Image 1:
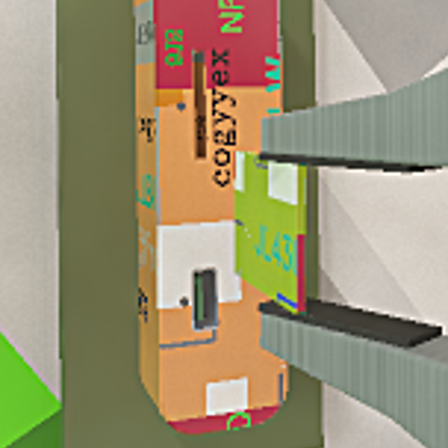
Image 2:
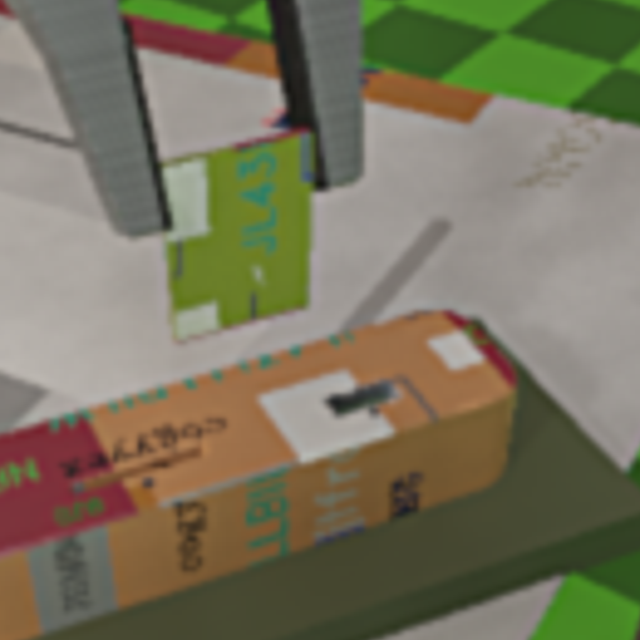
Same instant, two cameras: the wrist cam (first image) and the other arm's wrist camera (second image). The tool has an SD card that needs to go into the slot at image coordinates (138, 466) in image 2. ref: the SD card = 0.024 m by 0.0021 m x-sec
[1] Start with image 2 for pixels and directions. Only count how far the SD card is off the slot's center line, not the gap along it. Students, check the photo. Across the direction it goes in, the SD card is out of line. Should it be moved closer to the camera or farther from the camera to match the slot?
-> Closer
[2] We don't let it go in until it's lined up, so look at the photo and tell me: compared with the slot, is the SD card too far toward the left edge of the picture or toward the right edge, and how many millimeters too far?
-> Toward the right edge, 19 mm
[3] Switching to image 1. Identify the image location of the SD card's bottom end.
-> (238, 211)
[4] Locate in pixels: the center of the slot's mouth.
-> (201, 105)
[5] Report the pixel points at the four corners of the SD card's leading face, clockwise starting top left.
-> (234, 151), (244, 150), (243, 272), (233, 273)
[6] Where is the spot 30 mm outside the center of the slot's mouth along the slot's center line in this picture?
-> (244, 108)
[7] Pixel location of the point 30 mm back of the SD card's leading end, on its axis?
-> (296, 236)
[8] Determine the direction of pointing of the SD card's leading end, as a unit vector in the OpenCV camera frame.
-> [-0.33, 0.04, 0.94]
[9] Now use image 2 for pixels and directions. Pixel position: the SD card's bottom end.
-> (242, 322)
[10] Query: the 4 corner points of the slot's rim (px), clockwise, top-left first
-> (70, 482), (200, 442), (206, 451), (75, 491)
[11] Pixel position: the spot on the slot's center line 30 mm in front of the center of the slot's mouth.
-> (123, 326)
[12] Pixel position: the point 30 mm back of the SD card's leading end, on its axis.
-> (236, 159)
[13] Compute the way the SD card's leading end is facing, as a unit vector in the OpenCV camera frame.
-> [0.05, 0.69, 0.72]
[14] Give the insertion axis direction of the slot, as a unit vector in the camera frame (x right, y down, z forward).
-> [0.05, 0.69, 0.72]
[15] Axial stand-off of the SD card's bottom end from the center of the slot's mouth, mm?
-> 24 mm
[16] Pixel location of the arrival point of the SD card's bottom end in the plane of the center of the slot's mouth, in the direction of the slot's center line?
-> (245, 431)
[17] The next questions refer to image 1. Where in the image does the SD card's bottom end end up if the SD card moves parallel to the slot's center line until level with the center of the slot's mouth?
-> (205, 197)
